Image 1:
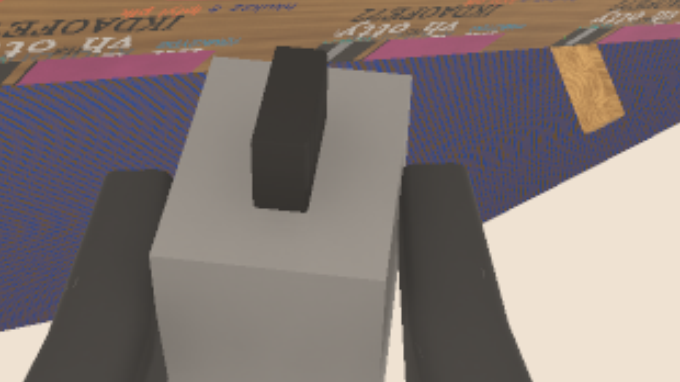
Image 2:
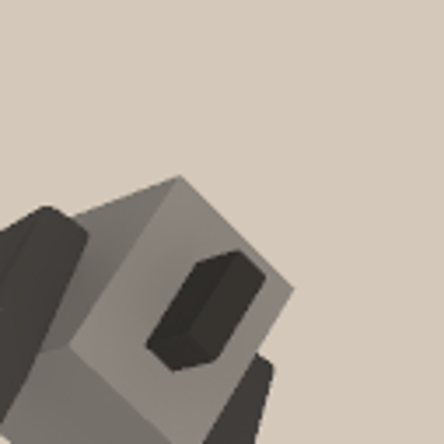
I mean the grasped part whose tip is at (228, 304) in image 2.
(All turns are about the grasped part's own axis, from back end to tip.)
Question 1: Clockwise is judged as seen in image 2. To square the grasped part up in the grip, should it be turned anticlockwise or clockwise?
anticlockwise
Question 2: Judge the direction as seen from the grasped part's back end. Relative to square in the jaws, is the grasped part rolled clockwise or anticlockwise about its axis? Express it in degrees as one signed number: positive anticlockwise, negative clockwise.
+8
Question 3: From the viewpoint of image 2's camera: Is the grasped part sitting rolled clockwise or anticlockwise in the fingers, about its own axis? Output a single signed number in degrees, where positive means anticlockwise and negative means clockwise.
-8
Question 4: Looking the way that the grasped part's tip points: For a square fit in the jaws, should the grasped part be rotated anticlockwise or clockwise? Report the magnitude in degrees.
clockwise, 8°
